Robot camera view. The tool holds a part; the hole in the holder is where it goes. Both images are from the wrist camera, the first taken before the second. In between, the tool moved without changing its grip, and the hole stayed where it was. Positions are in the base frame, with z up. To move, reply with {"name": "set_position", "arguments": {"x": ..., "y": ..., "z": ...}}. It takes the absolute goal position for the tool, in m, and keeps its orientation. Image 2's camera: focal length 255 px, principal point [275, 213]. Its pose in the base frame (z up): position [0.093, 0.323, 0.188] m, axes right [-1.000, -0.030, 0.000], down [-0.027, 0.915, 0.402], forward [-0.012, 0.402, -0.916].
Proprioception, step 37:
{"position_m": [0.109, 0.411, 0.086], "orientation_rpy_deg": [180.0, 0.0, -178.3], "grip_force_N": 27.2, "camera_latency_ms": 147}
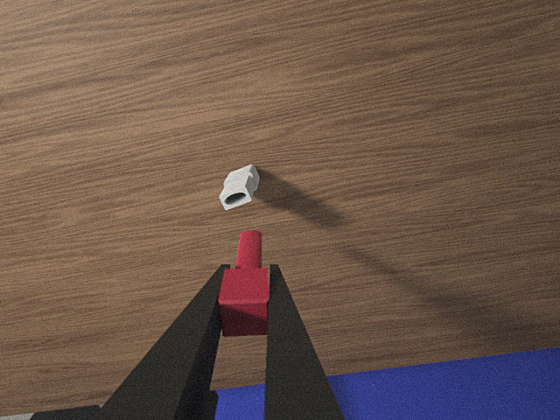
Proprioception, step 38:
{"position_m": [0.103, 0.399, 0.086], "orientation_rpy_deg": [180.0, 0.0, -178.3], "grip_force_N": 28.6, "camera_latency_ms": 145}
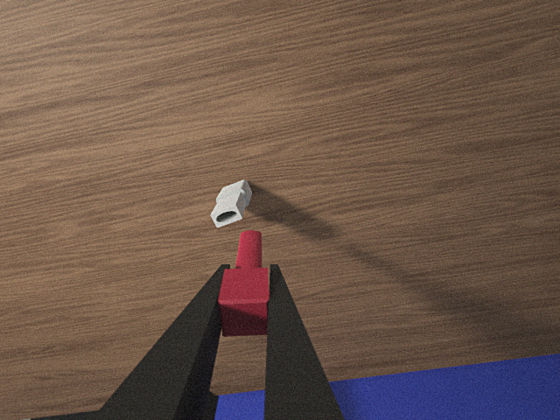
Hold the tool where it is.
{"name": "set_position", "arguments": {"x": 0.103, "y": 0.399, "z": 0.086}}
